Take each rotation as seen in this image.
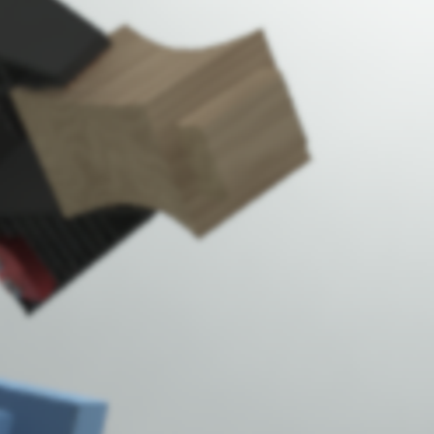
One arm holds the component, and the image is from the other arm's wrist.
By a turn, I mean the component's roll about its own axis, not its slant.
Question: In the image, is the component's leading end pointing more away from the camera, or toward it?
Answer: Toward
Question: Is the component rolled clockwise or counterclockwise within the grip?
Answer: Clockwise
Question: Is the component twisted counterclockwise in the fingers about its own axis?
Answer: No
